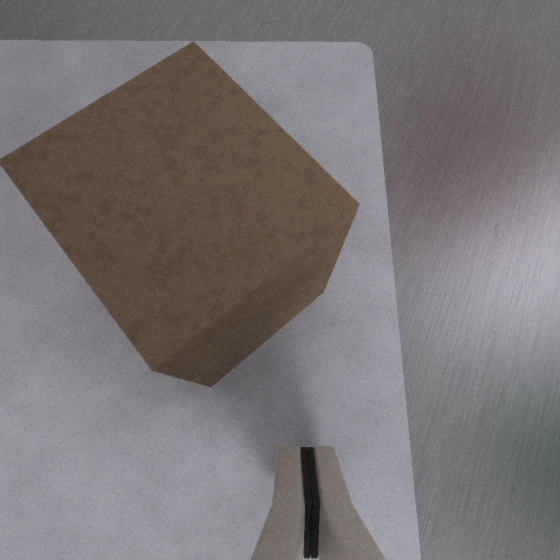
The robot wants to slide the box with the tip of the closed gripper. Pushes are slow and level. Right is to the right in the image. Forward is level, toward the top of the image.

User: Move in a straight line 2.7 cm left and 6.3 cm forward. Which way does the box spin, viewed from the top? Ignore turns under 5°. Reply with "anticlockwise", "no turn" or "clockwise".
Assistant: no turn

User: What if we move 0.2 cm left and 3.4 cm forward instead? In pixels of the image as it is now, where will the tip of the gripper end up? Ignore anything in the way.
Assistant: [298, 368]

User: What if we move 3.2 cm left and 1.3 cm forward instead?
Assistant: [213, 429]

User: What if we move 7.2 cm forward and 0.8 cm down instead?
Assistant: [301, 278]
